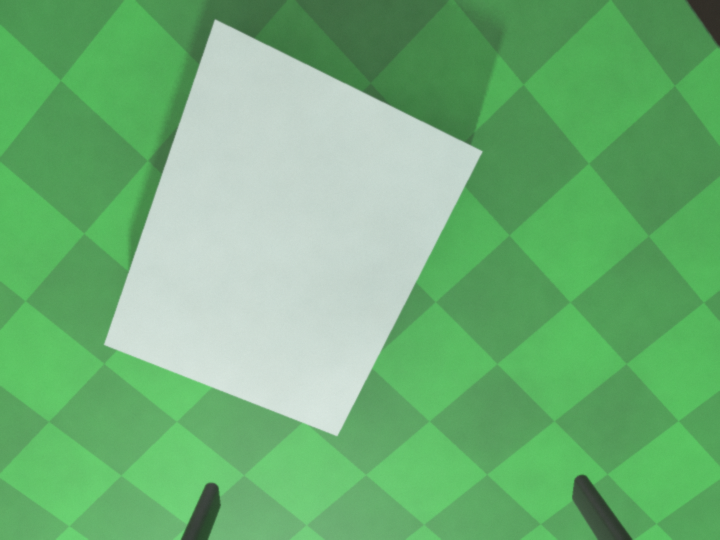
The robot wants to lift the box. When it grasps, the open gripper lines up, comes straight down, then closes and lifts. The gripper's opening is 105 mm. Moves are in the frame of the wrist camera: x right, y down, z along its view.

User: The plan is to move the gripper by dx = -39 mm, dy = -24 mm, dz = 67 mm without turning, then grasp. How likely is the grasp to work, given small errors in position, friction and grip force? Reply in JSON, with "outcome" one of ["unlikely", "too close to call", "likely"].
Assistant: {"outcome": "unlikely"}

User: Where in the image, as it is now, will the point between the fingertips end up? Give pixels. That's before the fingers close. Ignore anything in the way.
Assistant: (296, 362)
